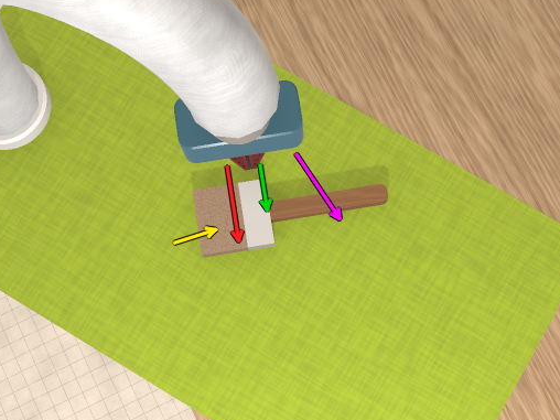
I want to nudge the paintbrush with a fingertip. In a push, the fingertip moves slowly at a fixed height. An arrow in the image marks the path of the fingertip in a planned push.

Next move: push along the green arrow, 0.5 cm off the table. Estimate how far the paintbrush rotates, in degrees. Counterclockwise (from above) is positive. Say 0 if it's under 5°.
0
